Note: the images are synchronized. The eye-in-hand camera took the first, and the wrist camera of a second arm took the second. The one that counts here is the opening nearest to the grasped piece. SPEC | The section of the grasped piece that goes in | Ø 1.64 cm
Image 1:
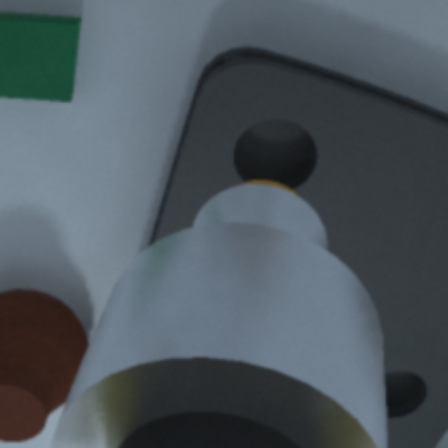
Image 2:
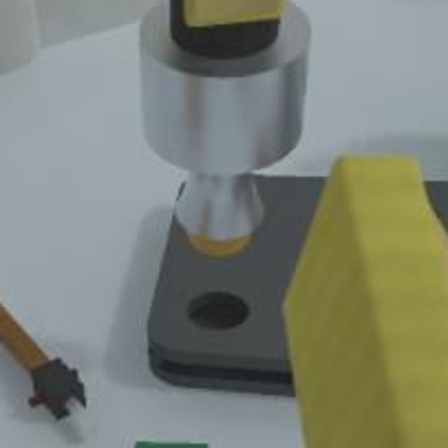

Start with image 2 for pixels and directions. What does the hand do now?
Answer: Swing the grasped piece's tail end 9 degrees away from the camera, pivoting on its tip. Shift the grasped piece 5.1 mm away from the camera. Then push it straight in.
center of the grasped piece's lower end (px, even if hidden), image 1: [263, 219]
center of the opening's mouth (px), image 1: [275, 157]
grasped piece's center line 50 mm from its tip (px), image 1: [230, 409]
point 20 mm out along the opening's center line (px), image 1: [285, 199]
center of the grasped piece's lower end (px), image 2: [218, 235]
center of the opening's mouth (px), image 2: [217, 310]
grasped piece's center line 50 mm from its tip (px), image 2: [222, 78]
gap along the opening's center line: 29.4 mm
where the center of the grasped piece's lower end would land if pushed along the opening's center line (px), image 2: [219, 321]
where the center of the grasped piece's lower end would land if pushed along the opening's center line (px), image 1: [251, 154]
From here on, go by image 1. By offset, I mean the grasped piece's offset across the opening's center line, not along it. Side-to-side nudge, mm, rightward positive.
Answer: 4.8 mm
